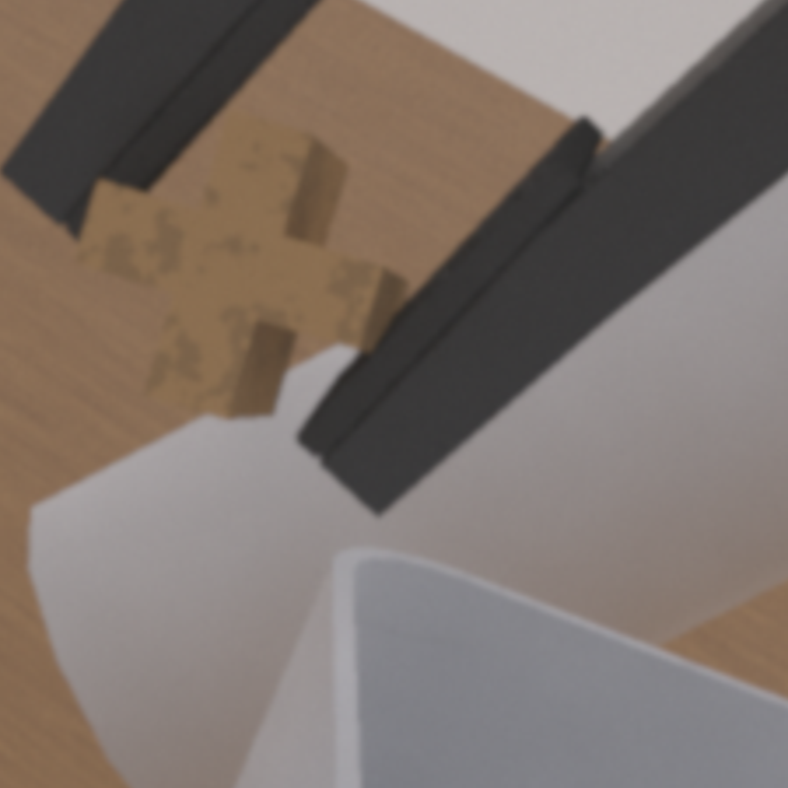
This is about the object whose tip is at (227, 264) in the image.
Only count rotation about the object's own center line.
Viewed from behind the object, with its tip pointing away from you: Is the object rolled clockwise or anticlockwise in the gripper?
clockwise
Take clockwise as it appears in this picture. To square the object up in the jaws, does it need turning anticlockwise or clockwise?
clockwise
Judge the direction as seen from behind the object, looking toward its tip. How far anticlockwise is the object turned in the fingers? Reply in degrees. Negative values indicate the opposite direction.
-26
